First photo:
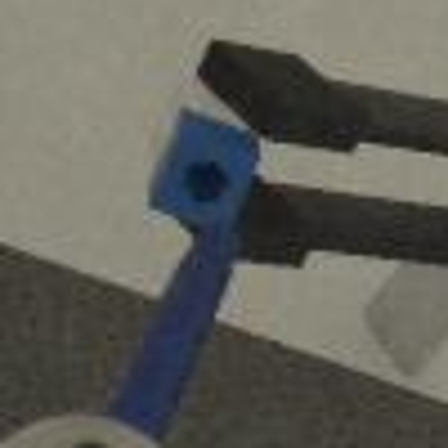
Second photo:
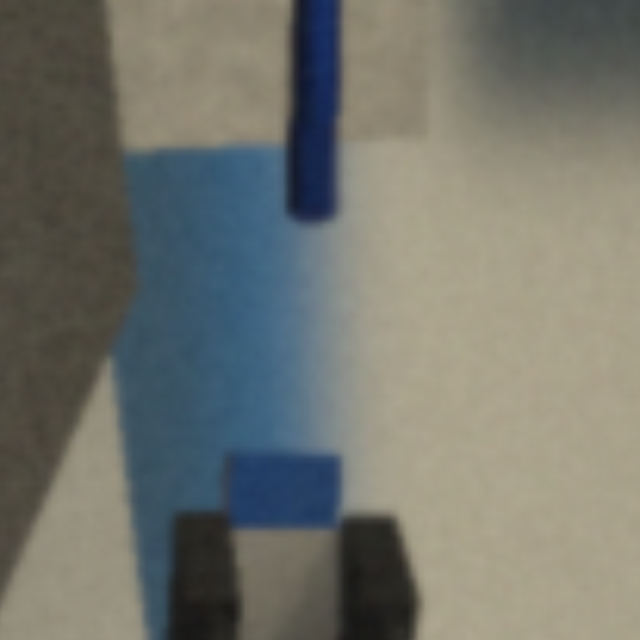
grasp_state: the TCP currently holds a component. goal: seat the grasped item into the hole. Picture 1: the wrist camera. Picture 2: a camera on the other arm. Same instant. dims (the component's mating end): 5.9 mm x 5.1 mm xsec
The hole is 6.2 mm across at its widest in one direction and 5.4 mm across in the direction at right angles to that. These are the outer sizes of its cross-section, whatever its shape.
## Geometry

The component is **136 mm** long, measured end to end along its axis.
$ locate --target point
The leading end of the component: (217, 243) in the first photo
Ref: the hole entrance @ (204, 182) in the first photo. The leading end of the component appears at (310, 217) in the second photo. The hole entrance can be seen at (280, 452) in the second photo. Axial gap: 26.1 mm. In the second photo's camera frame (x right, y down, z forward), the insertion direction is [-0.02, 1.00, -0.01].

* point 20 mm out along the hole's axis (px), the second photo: (283, 271)
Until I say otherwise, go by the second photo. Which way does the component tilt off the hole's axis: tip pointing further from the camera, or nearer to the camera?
nearer
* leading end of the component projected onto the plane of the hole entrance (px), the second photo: (307, 453)
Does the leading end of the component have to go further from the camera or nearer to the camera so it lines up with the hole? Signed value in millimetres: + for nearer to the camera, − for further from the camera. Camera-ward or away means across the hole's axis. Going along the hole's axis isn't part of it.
0.4
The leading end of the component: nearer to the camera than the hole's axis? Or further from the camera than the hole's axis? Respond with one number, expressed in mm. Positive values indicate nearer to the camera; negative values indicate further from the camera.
-0.4
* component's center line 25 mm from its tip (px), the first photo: (185, 312)
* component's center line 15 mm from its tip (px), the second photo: (314, 93)
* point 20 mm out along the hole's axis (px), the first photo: (207, 244)
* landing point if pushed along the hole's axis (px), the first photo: (213, 162)
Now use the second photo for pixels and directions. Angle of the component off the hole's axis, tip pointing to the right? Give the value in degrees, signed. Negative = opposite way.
-1
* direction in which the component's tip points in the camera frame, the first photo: [0.14, -0.15, 0.98]
